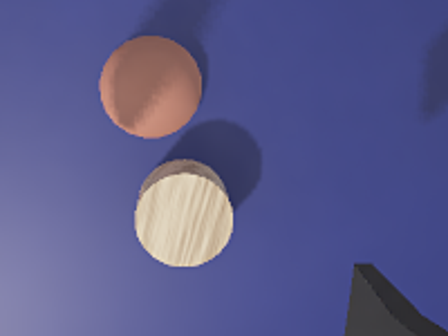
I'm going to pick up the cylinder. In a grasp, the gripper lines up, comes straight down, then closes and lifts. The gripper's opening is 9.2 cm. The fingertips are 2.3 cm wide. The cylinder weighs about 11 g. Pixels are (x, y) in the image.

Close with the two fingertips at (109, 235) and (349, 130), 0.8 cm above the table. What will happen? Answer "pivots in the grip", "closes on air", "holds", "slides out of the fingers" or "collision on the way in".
holds
